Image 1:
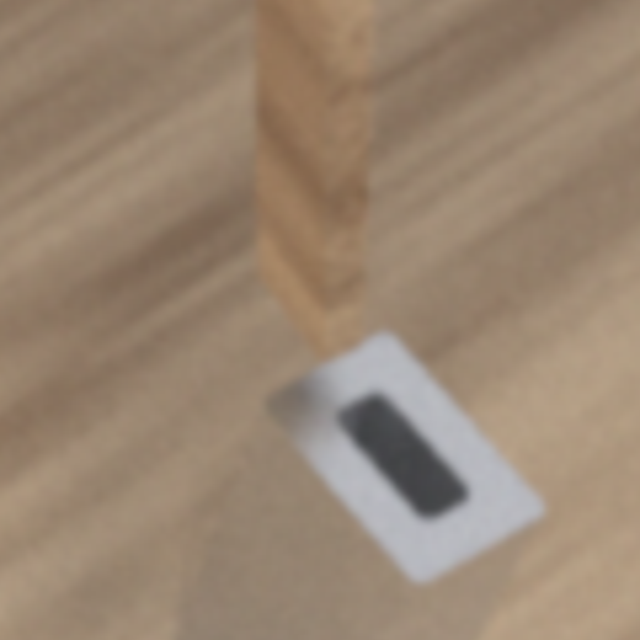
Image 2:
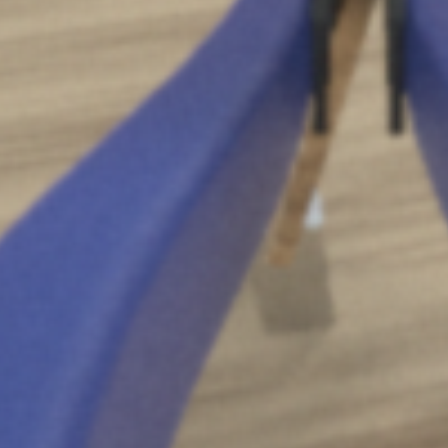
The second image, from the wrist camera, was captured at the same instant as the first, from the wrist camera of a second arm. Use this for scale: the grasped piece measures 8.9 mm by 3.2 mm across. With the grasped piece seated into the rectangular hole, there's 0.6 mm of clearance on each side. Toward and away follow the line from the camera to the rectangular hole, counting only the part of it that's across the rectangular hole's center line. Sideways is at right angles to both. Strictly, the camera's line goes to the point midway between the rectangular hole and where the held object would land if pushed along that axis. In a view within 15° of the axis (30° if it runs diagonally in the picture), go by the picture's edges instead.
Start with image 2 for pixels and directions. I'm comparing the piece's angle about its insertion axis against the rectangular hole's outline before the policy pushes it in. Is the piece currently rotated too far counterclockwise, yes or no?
No.
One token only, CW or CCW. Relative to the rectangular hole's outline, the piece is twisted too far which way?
CW
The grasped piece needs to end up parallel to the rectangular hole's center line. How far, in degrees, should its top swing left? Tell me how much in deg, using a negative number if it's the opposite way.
10
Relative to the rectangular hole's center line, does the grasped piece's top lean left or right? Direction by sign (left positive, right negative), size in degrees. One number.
-10
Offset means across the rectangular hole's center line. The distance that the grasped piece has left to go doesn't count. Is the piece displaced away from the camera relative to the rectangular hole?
No
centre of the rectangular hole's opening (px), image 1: [402, 455]
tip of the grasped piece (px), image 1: [310, 307]
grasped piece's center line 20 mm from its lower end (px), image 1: [311, 147]
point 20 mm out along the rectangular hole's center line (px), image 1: [471, 293]
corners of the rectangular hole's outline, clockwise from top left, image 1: [328, 415], [379, 386], [477, 496], [425, 526]
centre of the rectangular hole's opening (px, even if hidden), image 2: [275, 177]
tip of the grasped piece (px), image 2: [280, 235]
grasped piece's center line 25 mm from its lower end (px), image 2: [304, 155]
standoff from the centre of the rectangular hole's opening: 3.7 mm
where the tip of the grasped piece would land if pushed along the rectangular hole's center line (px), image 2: [282, 247]
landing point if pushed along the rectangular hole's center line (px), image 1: [299, 336]
